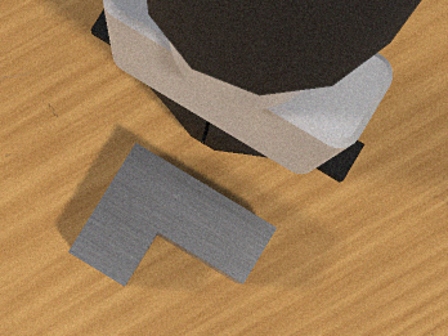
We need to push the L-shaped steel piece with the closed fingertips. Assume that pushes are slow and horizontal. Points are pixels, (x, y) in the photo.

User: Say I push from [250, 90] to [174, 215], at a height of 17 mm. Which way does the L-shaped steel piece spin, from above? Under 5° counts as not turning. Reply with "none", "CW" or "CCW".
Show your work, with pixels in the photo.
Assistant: In the photo, it goes mostly down.
The center of mass is at [167, 223].
The push's line passes through the center of mass.
Pushing down, through the center of mass, slides it with almost no turn.
Answer: none
